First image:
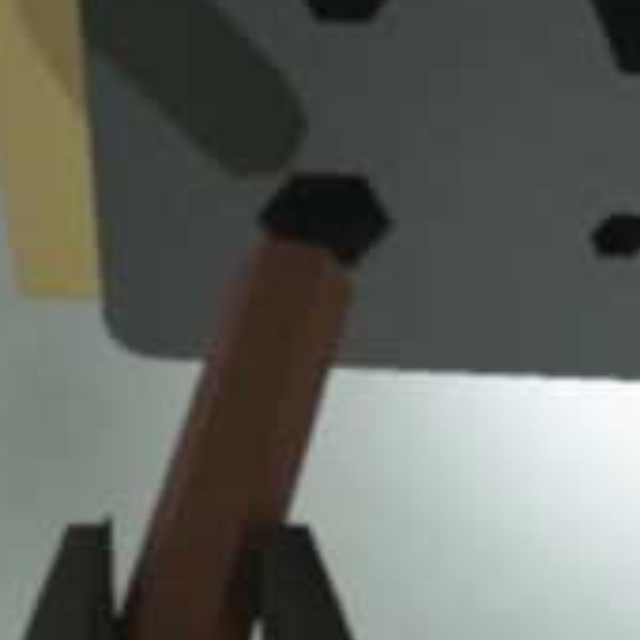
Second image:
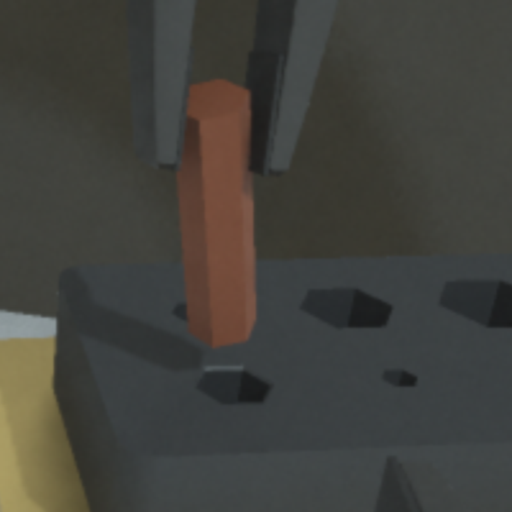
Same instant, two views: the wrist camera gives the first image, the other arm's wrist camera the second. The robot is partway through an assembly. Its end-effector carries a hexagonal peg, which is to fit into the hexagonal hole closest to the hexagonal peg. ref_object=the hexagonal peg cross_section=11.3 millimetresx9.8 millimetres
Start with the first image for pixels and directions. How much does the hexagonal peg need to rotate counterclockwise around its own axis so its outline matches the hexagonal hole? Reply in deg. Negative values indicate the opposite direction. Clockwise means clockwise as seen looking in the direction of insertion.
0
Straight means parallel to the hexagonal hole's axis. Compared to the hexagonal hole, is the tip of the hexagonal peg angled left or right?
Right.
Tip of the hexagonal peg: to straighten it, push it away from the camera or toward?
Away
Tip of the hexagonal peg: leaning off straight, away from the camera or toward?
Toward
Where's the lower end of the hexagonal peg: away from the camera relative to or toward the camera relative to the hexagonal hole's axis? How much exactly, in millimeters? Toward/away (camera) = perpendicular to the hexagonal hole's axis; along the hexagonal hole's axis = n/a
Toward, 2 mm
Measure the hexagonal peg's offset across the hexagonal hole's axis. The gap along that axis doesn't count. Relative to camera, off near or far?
Near
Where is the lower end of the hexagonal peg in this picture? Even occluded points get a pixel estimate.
[295, 276]
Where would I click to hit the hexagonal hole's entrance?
[324, 222]
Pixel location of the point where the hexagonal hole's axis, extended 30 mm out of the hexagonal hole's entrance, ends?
[319, 452]
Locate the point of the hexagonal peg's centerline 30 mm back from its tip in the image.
[207, 554]
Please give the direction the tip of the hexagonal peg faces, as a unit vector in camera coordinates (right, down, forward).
[0.28, -0.85, 0.45]
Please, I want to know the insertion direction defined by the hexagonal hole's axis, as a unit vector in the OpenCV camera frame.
[0.08, -0.78, 0.62]
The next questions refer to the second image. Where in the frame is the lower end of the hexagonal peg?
[222, 325]
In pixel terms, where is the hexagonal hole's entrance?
[233, 384]
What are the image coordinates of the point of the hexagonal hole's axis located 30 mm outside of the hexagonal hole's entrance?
[257, 219]
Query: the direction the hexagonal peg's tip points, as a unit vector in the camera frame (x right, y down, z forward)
[0.17, 0.70, 0.69]
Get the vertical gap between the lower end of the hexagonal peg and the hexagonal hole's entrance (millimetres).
10 mm
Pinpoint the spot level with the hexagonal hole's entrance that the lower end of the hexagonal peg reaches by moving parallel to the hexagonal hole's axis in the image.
[214, 378]
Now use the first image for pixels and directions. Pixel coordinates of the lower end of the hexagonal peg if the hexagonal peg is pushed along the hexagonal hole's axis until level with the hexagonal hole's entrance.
[298, 205]
